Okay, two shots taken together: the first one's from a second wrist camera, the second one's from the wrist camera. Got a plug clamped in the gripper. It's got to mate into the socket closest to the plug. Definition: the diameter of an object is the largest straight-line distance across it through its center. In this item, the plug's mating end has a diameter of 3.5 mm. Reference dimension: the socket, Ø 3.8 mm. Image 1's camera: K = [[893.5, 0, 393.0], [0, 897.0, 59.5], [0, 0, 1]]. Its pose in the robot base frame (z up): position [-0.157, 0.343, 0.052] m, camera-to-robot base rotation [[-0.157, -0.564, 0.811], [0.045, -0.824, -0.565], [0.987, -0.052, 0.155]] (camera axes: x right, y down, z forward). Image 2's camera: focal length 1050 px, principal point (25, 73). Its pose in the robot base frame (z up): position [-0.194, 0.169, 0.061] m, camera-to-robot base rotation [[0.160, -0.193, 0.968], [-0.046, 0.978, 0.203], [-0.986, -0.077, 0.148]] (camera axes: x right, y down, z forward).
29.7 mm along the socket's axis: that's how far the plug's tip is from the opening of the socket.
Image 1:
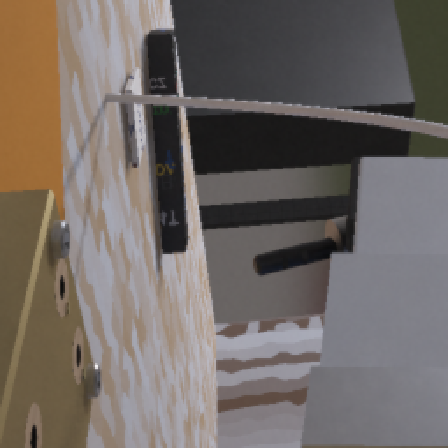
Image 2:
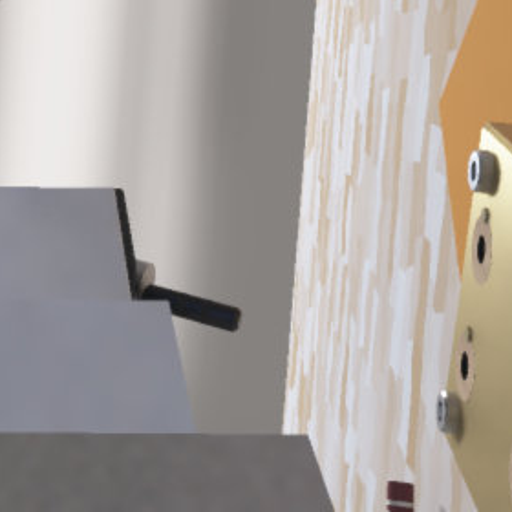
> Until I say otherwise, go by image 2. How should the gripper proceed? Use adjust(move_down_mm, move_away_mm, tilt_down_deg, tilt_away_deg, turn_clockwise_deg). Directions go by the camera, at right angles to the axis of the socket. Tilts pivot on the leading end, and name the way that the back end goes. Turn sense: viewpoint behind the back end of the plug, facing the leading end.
adjust(2.6, -1.6, 9, -12, 0)
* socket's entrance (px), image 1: (61, 287)
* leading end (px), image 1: (254, 266)
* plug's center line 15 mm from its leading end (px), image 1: (339, 245)
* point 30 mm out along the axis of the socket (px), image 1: (256, 270)
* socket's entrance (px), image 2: (465, 366)
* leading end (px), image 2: (239, 321)
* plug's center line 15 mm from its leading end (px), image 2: (138, 292)
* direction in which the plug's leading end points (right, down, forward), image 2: [0.91, 0.18, -0.38]
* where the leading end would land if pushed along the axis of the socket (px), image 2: (462, 345)
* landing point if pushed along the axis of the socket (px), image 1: (65, 282)
